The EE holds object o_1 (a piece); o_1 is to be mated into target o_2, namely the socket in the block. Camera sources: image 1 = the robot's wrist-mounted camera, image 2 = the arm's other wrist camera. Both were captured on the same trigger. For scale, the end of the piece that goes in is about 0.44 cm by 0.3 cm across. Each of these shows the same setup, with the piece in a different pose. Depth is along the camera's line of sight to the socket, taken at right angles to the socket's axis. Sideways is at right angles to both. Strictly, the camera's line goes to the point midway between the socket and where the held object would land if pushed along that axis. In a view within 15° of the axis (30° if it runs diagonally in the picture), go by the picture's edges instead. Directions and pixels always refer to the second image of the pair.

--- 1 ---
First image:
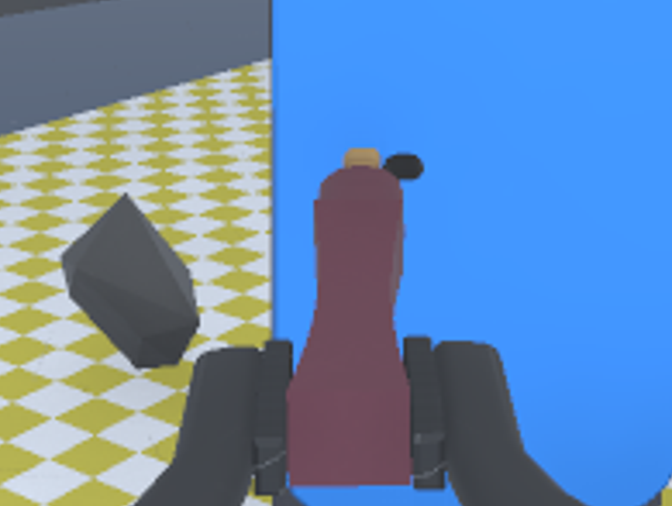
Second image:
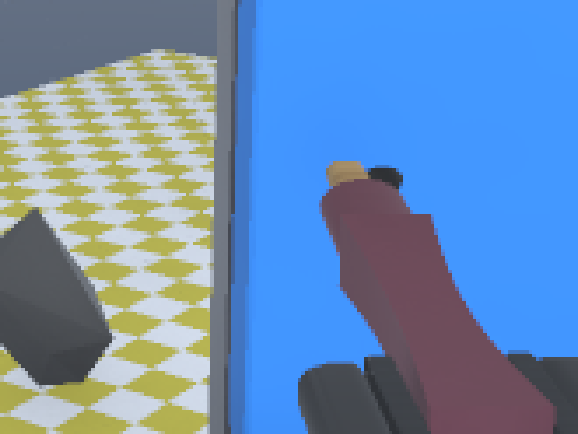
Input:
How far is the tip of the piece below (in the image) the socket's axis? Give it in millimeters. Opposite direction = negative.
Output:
-1.9

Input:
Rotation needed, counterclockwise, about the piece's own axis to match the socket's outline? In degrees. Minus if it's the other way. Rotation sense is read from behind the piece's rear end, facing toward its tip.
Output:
-1
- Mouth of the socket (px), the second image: (382, 180)
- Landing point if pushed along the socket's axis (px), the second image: (340, 165)
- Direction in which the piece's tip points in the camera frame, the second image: [-0.01, -0.19, 0.98]

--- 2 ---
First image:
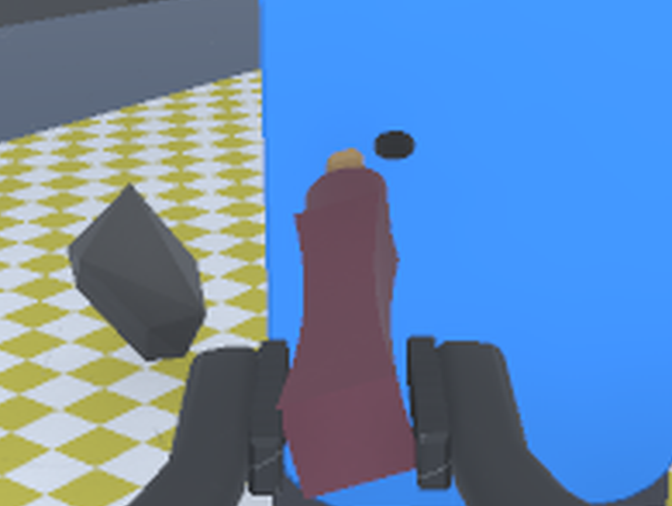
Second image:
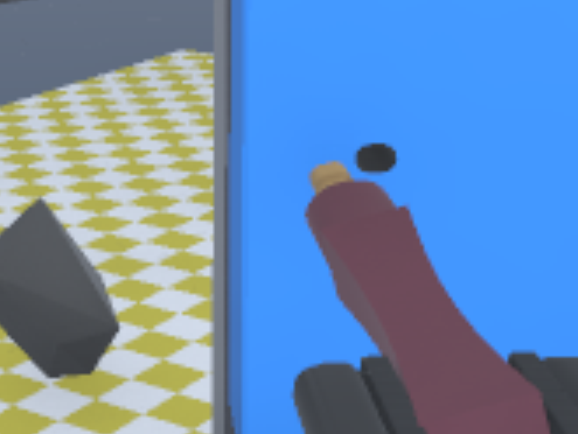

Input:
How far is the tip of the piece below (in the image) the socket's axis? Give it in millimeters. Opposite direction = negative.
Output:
1.6

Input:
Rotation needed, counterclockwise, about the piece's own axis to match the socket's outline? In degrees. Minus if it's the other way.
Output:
-15
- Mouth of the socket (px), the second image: (375, 158)
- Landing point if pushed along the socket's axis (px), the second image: (326, 172)
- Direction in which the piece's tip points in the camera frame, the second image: [-0.04, -0.18, 0.98]

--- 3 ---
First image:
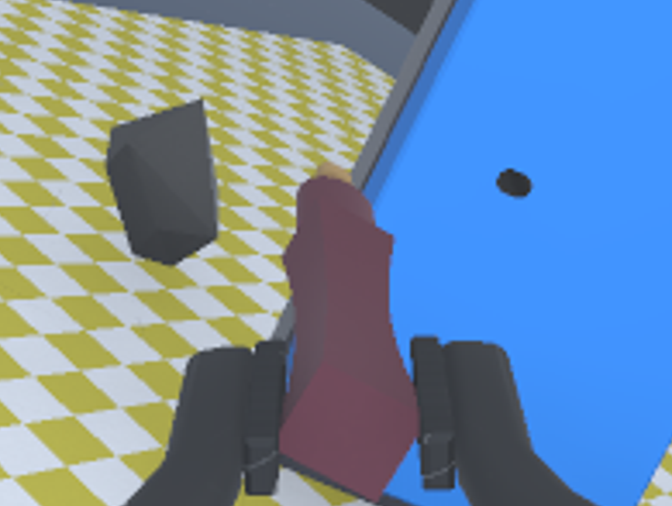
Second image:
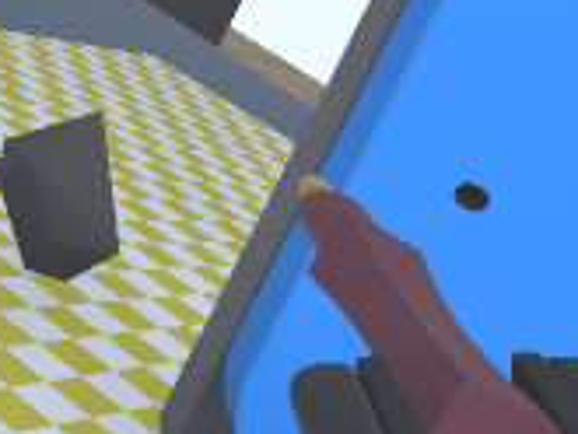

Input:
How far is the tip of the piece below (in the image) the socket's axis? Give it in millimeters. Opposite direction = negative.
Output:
-7.2

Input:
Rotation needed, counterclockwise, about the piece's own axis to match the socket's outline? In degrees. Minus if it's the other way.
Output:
5
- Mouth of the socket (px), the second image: (471, 197)
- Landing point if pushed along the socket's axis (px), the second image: (290, 144)
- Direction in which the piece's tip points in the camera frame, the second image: [-0.06, -0.15, 0.99]

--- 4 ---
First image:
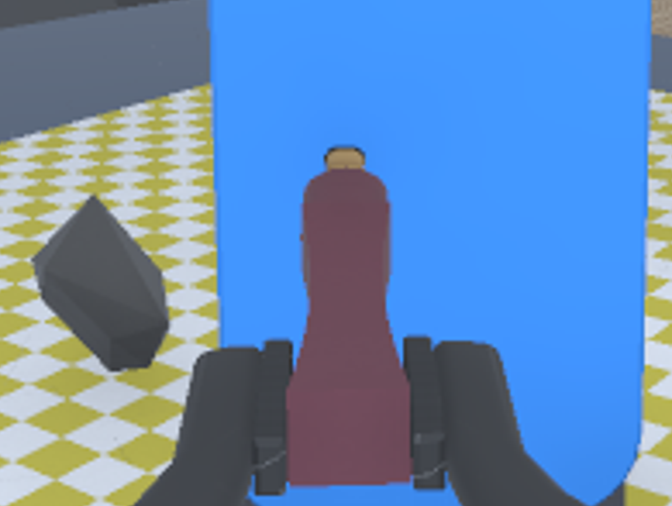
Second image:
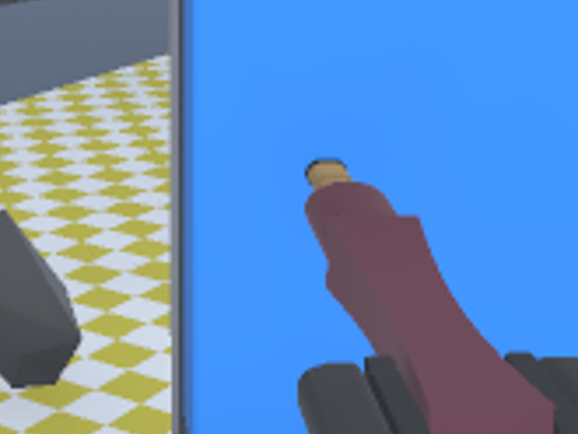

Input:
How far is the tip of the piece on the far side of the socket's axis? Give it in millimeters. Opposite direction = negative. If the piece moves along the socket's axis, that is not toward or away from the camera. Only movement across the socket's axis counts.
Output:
0.0

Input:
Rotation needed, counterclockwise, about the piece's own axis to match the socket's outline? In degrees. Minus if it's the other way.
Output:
0
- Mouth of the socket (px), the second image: (326, 173)
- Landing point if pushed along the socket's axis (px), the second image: (326, 173)
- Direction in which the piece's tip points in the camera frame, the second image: [-0.04, -0.18, 0.98]
